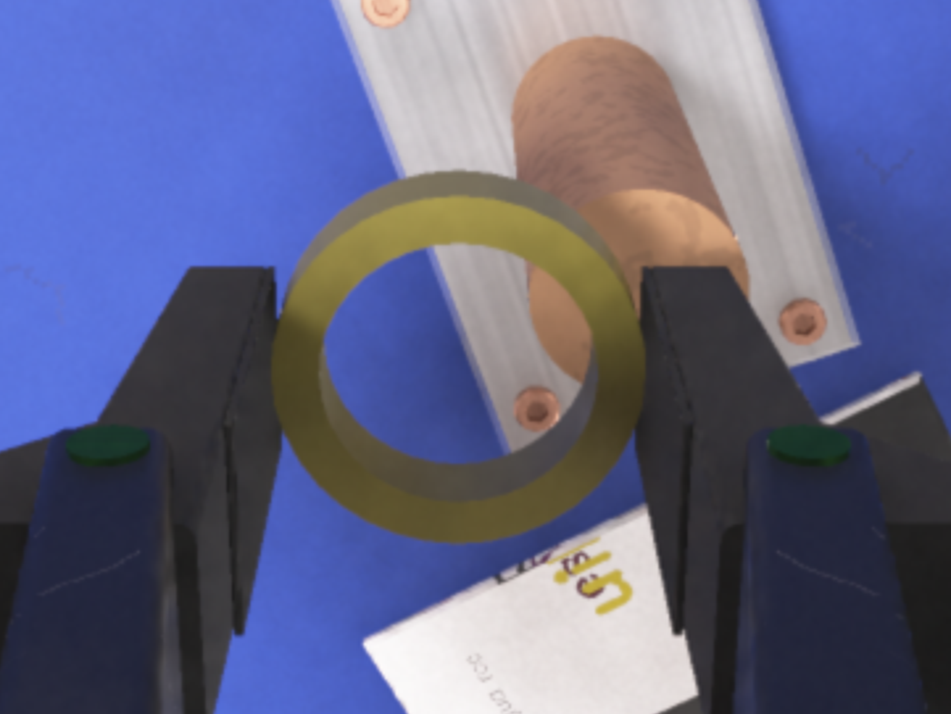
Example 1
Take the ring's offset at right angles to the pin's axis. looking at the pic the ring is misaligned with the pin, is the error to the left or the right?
to the left
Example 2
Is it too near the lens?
Yes
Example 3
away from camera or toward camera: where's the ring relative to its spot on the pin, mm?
toward camera, 2.4 mm
